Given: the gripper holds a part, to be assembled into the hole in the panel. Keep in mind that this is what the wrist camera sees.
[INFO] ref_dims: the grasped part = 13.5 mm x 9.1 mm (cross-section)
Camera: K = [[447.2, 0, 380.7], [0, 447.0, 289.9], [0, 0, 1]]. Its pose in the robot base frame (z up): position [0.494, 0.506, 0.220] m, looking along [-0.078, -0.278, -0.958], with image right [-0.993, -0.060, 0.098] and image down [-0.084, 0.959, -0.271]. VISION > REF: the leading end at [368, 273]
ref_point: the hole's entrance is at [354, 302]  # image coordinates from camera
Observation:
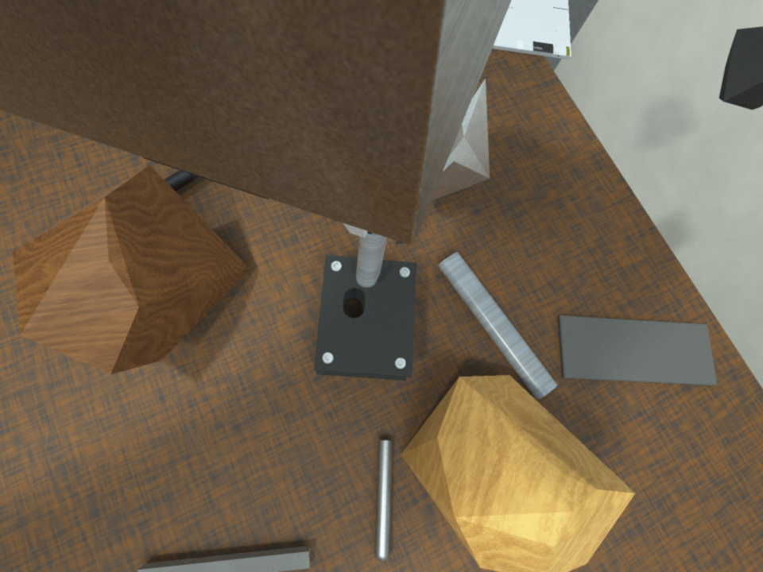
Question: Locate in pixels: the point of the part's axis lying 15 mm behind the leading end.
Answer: [371, 255]
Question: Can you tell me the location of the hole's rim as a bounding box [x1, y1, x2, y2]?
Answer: [343, 287, 365, 317]
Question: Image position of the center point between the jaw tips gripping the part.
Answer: [376, 197]
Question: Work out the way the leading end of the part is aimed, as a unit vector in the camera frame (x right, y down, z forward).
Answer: [-0.10, 0.46, 0.88]
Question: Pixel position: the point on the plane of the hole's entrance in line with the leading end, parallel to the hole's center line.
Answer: [366, 282]
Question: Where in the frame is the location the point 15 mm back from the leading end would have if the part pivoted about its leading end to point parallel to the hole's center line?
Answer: [371, 262]
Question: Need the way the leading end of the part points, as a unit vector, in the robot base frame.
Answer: [-0.01, 0.20, -0.98]
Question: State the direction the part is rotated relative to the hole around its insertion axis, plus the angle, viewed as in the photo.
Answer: clockwise, 18°
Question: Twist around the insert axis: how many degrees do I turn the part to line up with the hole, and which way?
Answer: 18°, counterclockwise
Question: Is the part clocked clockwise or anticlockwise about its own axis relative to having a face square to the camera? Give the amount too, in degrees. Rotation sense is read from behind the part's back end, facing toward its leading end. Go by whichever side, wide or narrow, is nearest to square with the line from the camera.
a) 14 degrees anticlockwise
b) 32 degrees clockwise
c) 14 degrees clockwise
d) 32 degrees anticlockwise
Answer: c
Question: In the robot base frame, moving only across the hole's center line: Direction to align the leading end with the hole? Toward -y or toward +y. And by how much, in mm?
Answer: 10 mm +y
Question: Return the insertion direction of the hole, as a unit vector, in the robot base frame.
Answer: [0.00, 0.00, -1.00]
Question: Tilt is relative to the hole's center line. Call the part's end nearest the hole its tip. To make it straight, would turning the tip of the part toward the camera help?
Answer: No
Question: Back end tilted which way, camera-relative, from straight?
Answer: Away from the camera.
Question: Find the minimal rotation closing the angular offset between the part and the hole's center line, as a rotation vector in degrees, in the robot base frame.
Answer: [-12, -1, 0]
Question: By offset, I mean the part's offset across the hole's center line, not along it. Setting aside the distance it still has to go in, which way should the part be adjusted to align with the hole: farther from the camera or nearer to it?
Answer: Nearer
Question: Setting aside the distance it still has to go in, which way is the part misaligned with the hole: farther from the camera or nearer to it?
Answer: Farther
